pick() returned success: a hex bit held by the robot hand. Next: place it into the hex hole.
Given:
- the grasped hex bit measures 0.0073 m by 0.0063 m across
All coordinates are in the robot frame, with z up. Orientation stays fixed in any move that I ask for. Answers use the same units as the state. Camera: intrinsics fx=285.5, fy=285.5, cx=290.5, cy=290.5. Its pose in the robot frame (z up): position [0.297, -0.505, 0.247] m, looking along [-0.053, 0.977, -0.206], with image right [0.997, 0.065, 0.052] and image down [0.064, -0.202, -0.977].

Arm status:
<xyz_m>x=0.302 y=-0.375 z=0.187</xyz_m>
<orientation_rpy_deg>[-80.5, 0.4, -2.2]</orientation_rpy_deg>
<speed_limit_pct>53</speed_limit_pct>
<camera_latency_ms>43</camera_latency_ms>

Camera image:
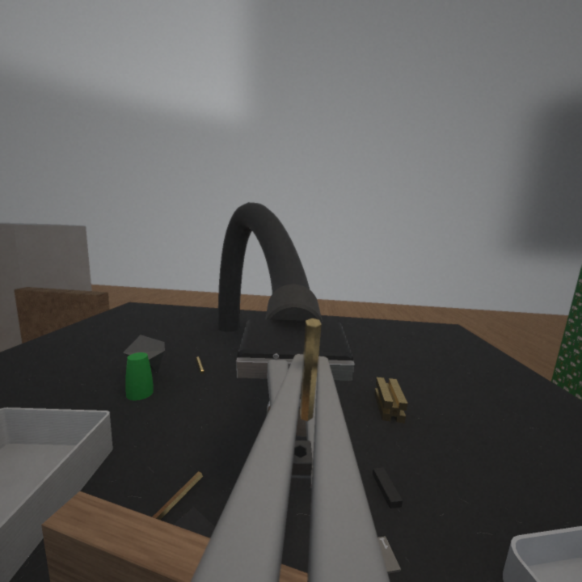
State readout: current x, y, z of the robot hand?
x=0.302 y=-0.375 z=0.187
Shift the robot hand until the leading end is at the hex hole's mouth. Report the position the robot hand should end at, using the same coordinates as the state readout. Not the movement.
x=0.300 y=-0.373 z=0.164
